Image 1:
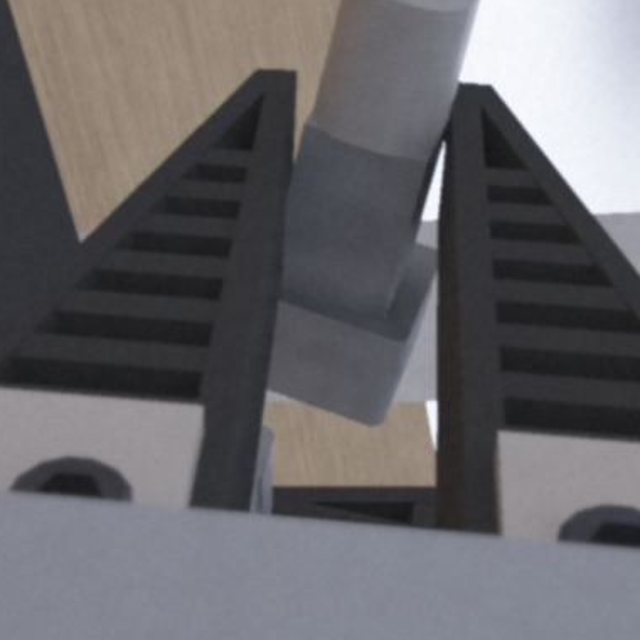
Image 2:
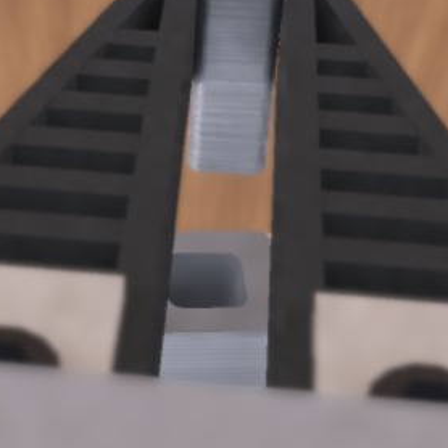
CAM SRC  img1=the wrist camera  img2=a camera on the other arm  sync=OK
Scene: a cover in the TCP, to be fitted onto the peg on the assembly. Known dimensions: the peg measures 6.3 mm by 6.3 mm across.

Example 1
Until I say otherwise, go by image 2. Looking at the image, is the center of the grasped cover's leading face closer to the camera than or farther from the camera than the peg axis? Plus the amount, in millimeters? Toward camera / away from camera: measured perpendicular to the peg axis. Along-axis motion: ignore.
Closer, 7 mm

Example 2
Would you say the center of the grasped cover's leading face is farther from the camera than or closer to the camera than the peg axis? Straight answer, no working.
Closer

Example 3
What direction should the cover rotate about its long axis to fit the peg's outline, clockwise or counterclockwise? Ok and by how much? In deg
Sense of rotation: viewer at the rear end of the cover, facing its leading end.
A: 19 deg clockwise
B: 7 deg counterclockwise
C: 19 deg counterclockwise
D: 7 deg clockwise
B

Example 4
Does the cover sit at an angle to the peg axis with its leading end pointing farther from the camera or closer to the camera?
Farther

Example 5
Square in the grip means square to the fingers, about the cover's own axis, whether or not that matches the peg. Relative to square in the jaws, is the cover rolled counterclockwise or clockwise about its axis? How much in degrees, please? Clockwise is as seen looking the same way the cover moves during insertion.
Clockwise, 12 deg

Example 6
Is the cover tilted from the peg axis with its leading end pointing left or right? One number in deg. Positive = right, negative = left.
+1
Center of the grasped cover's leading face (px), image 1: (319, 353)
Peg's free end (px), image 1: (229, 447)
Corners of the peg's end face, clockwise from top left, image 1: (199, 415), (276, 427), (262, 481), (181, 469)
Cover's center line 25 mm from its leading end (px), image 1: (395, 62)
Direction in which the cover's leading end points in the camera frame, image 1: [-0.17, 0.84, 0.51]
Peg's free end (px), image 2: (226, 144)
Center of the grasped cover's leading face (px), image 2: (205, 279)
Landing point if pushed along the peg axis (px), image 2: (210, 203)
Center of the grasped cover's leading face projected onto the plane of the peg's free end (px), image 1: (314, 449)
